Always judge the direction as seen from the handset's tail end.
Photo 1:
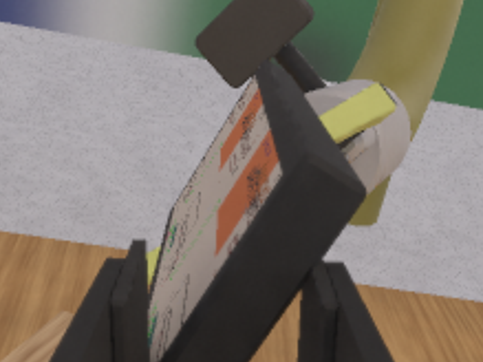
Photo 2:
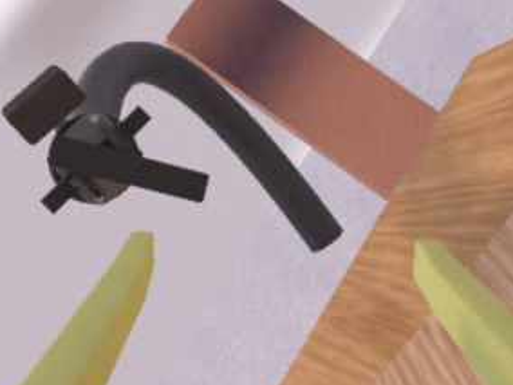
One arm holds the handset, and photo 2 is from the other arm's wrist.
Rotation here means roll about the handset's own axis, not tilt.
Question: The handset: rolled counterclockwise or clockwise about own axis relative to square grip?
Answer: Clockwise
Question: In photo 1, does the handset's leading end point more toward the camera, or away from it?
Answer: Away
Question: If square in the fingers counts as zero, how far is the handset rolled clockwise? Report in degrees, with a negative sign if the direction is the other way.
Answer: +31
